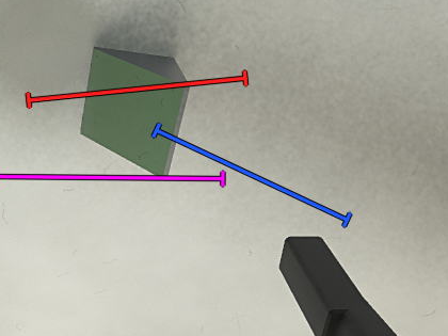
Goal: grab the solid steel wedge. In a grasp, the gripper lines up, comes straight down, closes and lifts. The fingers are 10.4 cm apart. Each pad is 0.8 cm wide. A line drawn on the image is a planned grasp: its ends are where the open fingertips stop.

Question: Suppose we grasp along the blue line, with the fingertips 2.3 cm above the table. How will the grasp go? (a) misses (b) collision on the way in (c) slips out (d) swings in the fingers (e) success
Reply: b
